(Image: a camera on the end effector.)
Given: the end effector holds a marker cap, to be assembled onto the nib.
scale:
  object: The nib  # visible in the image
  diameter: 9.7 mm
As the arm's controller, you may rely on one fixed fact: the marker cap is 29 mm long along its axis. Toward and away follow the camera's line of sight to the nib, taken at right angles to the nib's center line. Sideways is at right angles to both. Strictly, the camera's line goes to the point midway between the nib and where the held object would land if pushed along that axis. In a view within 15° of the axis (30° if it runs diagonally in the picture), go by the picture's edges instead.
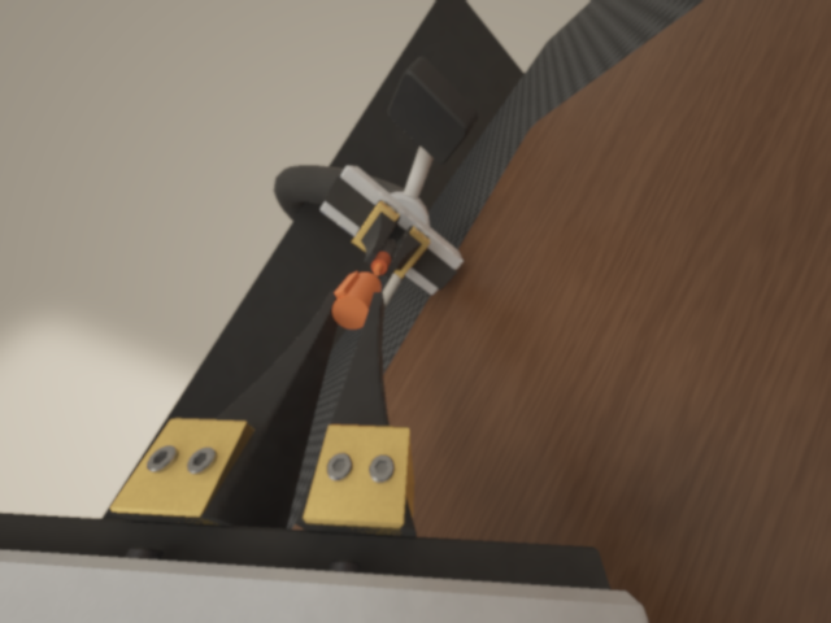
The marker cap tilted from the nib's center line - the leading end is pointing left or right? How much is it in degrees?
right, 2°

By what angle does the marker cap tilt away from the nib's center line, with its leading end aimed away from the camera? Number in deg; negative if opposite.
-1
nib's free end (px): (376, 273)
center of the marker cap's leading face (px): (366, 286)
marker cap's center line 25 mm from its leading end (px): (353, 309)
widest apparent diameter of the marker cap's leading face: 30 px
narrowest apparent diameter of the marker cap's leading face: 27 px
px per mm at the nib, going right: 1.9
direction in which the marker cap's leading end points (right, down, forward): [0.06, -0.43, 0.90]
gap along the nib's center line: 20.1 mm
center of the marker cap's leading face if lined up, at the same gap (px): (370, 286)
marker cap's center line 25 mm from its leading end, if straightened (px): (355, 309)
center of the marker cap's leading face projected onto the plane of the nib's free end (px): (373, 272)
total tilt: 2°
